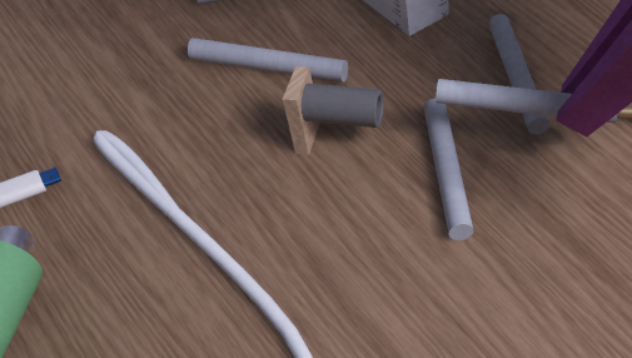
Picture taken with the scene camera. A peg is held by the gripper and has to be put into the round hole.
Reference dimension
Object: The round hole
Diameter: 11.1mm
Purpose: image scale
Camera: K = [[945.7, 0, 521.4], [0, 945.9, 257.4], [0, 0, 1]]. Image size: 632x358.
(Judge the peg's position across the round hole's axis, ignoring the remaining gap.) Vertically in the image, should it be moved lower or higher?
Lower
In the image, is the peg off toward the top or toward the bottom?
Top
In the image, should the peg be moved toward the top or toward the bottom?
Bottom
